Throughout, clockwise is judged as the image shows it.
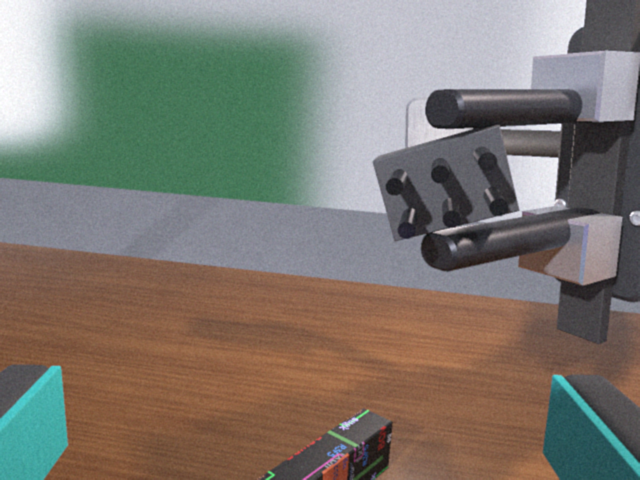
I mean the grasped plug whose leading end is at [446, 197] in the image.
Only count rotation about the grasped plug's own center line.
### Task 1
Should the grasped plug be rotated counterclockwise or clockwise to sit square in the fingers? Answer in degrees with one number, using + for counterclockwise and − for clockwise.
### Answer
-16.2
